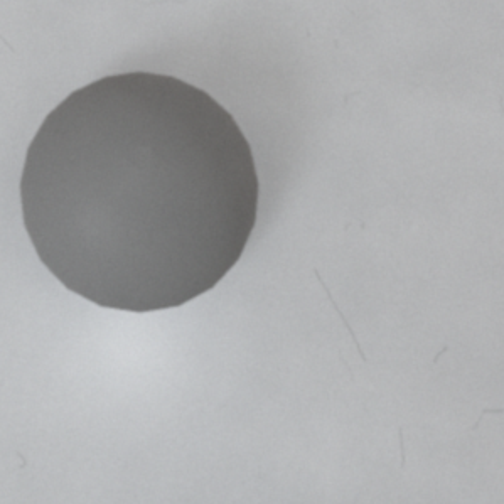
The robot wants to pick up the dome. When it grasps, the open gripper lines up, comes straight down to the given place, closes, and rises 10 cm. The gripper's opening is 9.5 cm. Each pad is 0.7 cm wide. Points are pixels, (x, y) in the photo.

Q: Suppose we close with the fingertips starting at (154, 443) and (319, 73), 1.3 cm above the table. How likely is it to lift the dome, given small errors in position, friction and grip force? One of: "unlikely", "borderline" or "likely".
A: unlikely
